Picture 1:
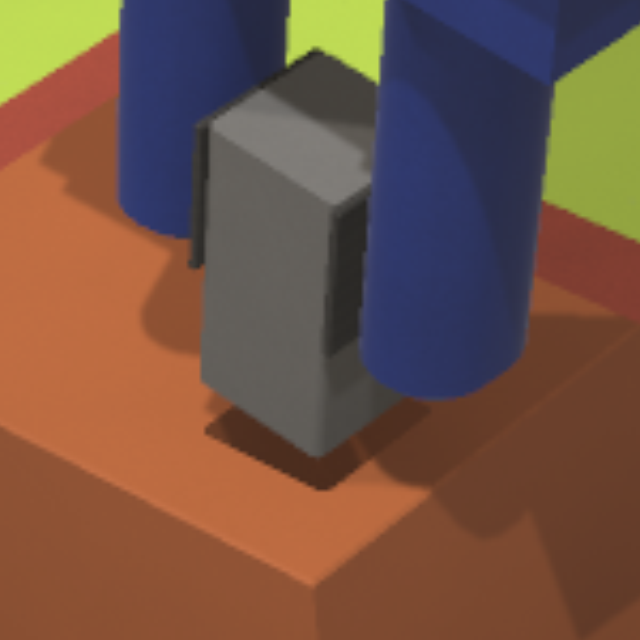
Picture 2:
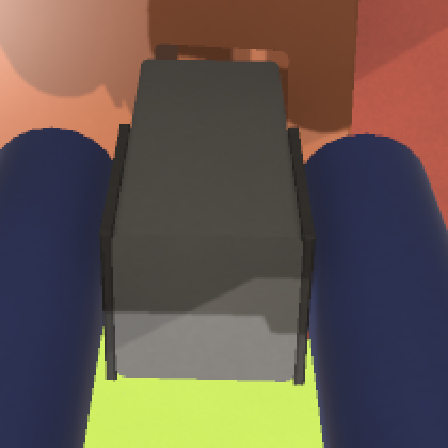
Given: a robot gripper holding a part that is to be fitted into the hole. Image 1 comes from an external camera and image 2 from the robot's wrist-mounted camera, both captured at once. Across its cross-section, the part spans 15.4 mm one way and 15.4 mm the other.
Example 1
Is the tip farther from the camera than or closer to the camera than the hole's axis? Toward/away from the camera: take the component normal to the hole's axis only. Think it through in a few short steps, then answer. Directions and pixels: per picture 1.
Picture 1: tip at [312, 379], hole at [317, 420]
Picture 2: tip at [209, 120], hole at [220, 106]
Let g be the gap along the axis, d the offset away from picture 1's camera, and s the offset to the right in picture 1
s ≈ -0.2 mm
In picture 1 it looks 3.9 mm out along the axis: 0.79 g + 0.61 d = 3.9
In picture 2 it looks 1.9 mm out along the axis: 0.52 g - 0.45 d - 0.73 s = 1.9
Solving: g = 4.2 mm, d = 1.0 mm
Answer: farther

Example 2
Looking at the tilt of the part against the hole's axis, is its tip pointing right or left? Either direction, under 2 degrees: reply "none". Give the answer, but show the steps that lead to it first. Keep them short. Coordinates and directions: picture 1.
Tip at [312, 379]
30 mm back along its center line: [329, 132]
If it were straight, that would be at [291, 112]
The difference has a component of 35.6 px right
At about 11.25 px/mm, that's 35.6 / 11.25 = 3.2 mm
Its rear end leans asin(3.2 / 30) = 6° that way, so its tip points left
Answer: left

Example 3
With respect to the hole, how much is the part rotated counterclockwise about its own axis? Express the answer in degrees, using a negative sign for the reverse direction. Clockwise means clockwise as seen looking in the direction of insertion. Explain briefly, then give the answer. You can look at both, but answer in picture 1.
Across its tip, its midline runs from [252, 339] to [373, 419]
Matched to the hole, that would run from [251, 340] to [375, 418]
So it's rolled about 1° clockwise
Answer: -1
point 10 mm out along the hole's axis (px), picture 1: [310, 335]
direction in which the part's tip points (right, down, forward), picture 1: [-0.09, 0.74, 0.66]
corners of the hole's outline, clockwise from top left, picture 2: [154, 43], [288, 51], [285, 167], [158, 157]
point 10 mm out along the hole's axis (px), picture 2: [207, 152]
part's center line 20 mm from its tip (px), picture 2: [207, 230]
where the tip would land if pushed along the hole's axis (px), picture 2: [214, 102]
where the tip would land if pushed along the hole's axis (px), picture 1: [315, 414]
